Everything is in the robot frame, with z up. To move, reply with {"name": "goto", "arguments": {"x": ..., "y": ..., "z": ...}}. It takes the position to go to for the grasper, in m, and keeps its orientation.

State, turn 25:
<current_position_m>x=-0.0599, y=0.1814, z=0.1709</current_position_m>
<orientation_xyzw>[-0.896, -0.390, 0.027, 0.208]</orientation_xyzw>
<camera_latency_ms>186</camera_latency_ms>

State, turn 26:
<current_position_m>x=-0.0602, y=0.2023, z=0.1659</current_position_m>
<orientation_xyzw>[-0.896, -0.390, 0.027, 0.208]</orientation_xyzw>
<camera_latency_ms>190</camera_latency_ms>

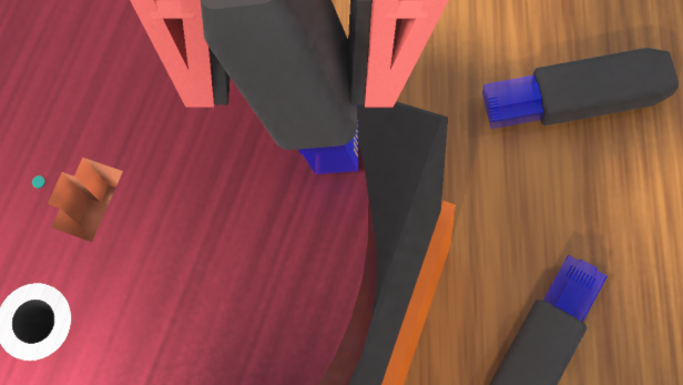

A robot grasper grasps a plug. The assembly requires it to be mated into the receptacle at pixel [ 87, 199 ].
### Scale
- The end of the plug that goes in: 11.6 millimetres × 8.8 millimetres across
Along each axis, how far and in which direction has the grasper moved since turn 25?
x=-0.0003, y=0.0209, z=-0.0050
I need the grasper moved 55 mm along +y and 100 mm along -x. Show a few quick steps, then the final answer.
Now at x=-0.0602, y=0.2023, z=0.1659
Move by x=-0.1000, y=0.0550, z=0.0000
x: -0.0602 - 0.1000 = -0.1602
y: 0.2023 + 0.0550 = 0.2573
z: 0.1659 + 0.0000 = 0.1659
So: {"name": "goto", "arguments": {"x": -0.1602, "y": 0.2573, "z": 0.1659}}
